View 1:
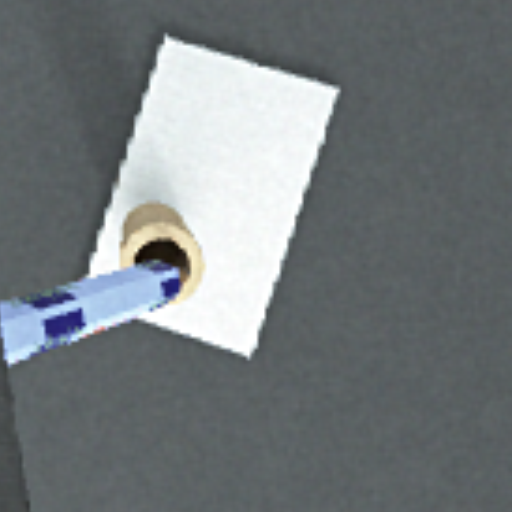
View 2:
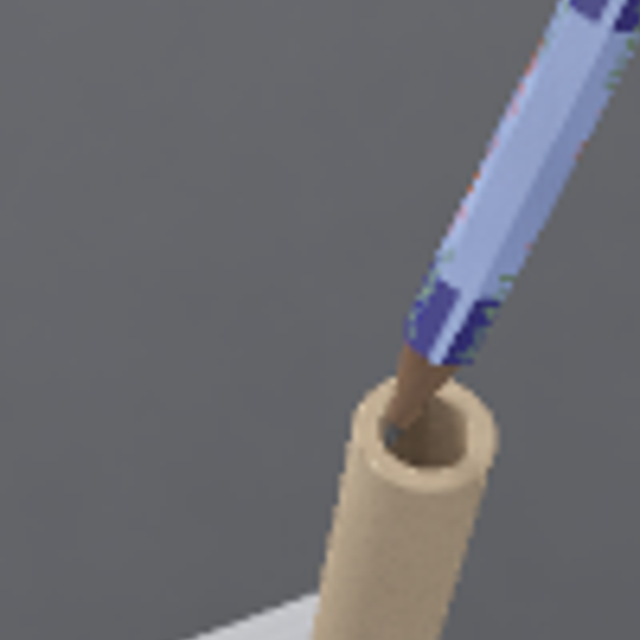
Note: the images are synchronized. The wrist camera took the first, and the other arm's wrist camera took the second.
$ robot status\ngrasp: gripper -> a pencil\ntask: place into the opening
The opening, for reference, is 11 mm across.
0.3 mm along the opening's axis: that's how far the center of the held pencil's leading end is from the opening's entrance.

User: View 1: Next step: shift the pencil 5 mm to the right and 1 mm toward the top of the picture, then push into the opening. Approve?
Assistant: Not yet. That move goes the wrong way. Tilt the pencil's back end 21° to the right, pivoting on its leading end. Shift the pencil 5 mm to the left and 1 mm toward the top of the picture. Then slide it straight in.
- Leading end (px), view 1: (188, 273)
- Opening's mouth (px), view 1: (161, 265)
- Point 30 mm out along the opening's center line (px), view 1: (165, 282)
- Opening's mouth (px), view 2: (425, 430)
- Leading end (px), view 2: (386, 445)
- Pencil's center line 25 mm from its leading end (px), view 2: (466, 285)
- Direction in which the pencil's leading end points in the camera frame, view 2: [-0.28, 0.74, 0.62]
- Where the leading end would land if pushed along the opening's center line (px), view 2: (385, 446)
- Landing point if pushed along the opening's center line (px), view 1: (188, 273)
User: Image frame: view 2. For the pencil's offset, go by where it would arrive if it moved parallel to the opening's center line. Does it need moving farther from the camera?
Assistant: Yes.
